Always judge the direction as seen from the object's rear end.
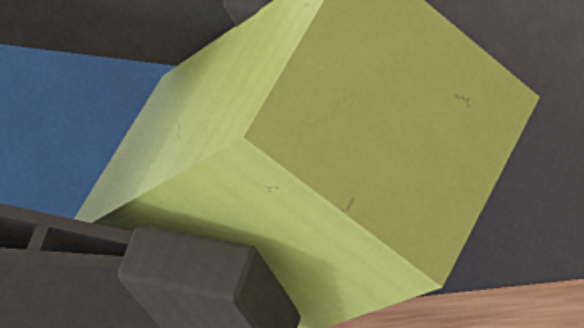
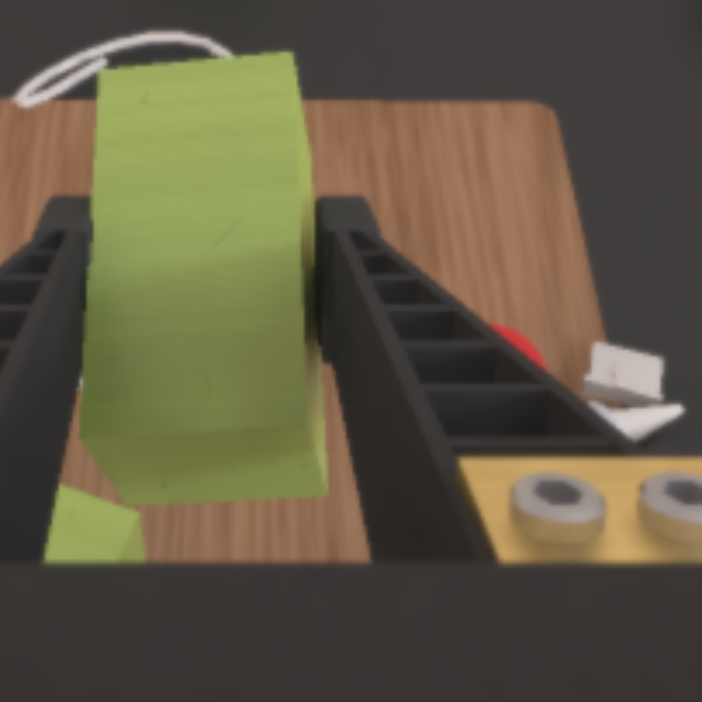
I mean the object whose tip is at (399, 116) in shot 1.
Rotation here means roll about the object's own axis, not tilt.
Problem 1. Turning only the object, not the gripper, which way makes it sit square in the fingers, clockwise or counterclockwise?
clockwise

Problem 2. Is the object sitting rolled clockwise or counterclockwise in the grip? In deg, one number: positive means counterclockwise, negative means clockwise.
9
